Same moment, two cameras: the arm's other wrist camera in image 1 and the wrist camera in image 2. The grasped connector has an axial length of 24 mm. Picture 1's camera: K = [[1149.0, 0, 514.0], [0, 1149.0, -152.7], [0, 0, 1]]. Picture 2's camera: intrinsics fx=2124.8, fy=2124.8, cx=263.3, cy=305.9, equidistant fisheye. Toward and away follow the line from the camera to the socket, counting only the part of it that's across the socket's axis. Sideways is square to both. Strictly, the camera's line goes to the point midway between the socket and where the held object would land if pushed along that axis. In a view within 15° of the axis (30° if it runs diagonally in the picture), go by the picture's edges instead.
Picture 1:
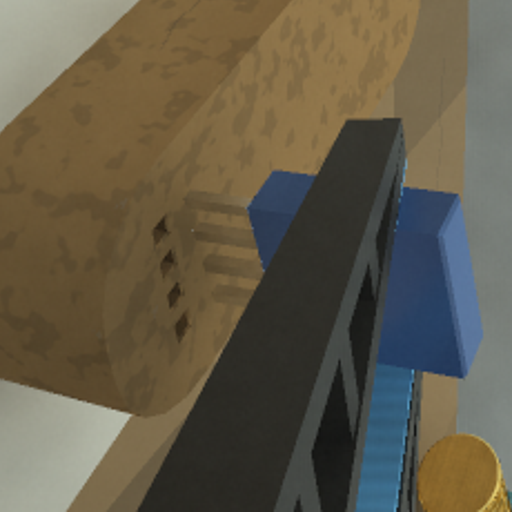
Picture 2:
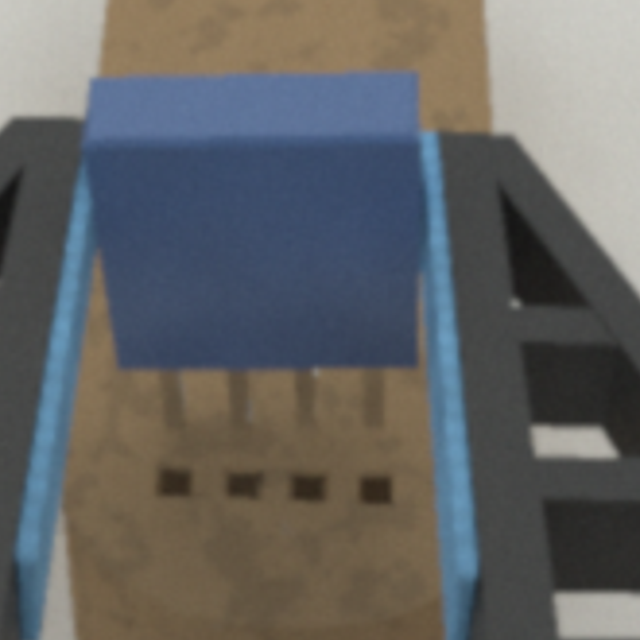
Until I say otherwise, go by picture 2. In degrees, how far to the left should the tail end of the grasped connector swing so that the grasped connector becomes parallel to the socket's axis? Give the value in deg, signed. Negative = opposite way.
-4

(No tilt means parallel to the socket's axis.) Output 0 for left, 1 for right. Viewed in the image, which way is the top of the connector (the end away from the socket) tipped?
0

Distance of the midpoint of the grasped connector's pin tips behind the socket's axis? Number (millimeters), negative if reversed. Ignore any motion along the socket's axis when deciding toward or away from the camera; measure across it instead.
+3.7

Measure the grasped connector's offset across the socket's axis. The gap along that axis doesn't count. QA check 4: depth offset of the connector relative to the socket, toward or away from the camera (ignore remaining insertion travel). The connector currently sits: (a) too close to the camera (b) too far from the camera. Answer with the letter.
b

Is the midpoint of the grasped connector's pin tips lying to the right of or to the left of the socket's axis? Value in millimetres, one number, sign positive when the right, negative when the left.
-0.2
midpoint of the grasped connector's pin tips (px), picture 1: (202, 246)
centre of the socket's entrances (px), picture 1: (172, 279)
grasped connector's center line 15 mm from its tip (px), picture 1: (362, 272)
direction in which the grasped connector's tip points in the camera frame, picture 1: [-0.95, -0.03, 0.31]
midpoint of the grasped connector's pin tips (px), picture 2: (275, 420)
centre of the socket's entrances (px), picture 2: (276, 484)
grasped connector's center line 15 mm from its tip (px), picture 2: (261, 235)
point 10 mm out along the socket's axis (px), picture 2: (282, 368)
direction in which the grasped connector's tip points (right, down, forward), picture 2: [0.05, 0.63, 0.77]
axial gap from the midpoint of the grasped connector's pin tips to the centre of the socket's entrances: 0.6 mm
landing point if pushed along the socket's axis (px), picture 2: (274, 427)
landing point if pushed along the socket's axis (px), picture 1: (196, 245)
